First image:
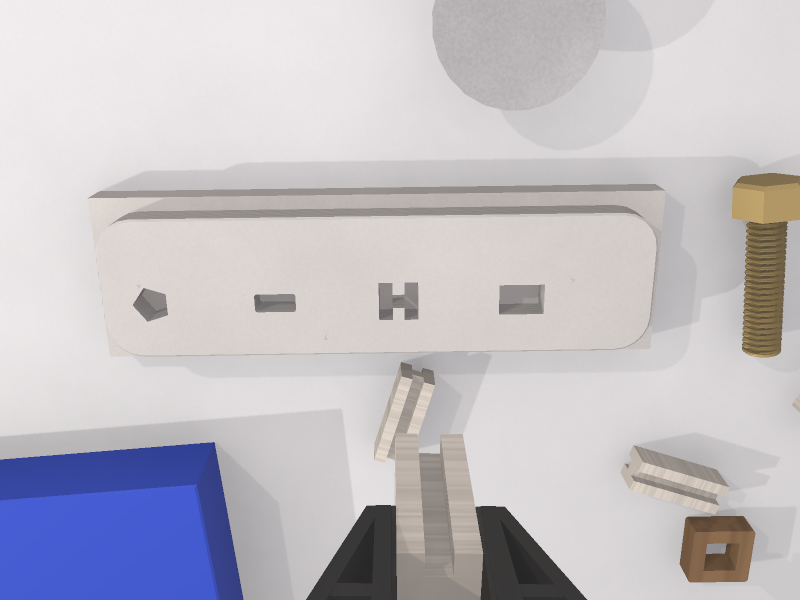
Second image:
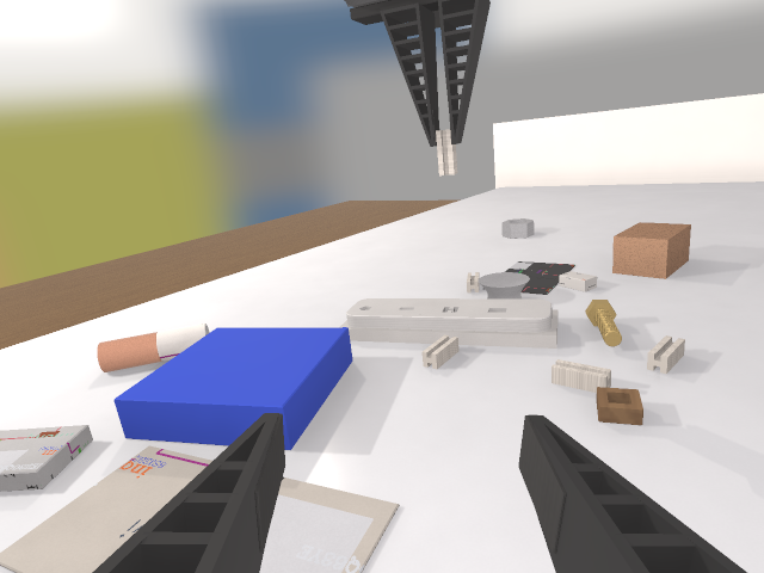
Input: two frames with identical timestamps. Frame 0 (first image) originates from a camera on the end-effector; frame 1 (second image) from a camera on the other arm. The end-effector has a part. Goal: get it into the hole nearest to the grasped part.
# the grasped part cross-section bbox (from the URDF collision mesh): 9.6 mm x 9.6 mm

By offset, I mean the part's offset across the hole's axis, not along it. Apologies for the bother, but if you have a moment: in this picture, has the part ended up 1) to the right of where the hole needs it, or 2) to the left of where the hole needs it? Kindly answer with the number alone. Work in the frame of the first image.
1
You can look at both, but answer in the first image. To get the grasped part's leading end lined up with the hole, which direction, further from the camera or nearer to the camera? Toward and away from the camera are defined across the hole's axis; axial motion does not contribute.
further
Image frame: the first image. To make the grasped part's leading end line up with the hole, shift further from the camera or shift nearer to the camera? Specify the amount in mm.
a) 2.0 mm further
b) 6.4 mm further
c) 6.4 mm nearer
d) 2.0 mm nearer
b
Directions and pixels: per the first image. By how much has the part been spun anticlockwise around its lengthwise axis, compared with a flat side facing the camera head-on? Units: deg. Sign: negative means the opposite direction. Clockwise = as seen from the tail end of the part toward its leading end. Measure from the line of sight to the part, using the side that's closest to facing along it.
-6
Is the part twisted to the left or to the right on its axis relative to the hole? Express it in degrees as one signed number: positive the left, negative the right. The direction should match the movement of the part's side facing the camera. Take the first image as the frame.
-2
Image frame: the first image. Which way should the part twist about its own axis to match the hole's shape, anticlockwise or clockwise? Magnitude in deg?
2° anticlockwise
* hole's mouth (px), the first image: x=398, y=301
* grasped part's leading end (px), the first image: x=428, y=463
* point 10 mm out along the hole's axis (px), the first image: x=398, y=315
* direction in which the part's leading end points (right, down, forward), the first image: [-0.01, -0.33, 0.94]
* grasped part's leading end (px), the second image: x=448, y=174
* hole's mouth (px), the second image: x=450, y=309
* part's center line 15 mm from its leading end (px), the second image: x=446, y=149
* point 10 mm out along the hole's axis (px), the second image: x=449, y=295
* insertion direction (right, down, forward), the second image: [0.11, 0.95, 0.29]
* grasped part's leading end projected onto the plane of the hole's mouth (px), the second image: x=457, y=305
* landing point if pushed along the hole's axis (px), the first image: x=412, y=276
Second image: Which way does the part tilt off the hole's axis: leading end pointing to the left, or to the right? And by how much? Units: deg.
0°
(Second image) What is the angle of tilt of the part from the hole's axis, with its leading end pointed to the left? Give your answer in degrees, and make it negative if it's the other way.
0
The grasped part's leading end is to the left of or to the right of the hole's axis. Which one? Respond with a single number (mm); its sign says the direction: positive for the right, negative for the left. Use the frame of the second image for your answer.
4.9
